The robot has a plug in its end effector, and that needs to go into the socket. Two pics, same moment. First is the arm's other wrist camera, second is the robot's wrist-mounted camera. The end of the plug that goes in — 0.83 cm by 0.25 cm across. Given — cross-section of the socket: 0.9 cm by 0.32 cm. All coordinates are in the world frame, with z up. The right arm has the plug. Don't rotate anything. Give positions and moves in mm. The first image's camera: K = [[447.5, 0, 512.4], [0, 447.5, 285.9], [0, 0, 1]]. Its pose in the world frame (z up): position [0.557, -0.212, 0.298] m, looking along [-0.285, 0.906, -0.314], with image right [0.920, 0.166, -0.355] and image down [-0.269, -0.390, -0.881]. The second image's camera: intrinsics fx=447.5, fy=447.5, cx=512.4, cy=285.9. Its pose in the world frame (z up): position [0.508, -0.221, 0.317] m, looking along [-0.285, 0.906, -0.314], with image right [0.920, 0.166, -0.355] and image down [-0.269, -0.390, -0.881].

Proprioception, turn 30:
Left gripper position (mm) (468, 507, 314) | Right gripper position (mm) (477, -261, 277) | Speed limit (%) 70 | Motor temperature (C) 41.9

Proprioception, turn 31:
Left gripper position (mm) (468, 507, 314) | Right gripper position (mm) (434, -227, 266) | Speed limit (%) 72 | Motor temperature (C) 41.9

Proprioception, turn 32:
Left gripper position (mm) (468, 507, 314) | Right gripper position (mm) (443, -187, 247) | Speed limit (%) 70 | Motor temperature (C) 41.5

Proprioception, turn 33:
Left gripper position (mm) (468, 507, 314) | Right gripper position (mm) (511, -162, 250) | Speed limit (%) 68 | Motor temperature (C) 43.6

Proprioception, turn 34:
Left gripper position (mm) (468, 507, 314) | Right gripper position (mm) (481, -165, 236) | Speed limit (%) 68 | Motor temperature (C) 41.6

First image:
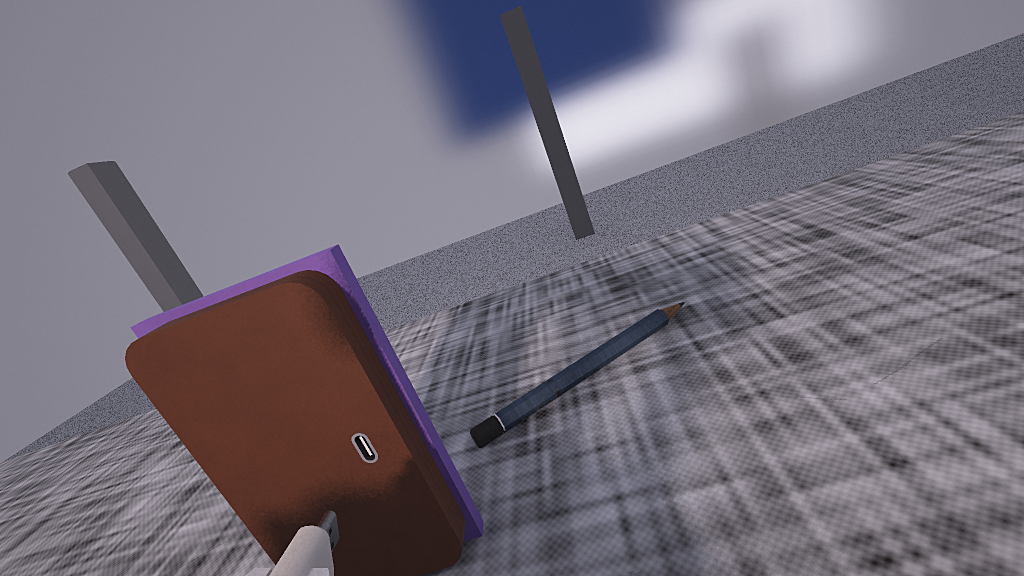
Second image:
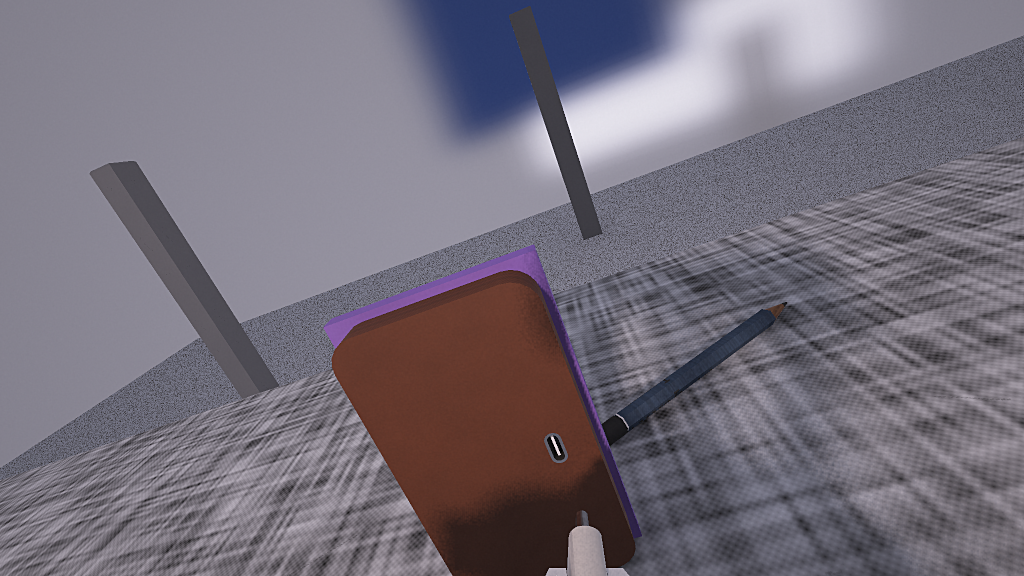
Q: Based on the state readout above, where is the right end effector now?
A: (481, -165, 236)
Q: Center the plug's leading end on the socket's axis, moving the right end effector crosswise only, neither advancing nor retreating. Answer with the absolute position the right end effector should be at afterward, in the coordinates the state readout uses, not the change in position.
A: (477, -166, 233)
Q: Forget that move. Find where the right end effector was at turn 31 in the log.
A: (434, -227, 266)
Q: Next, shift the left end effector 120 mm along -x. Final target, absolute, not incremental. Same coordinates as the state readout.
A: (348, 507, 314)
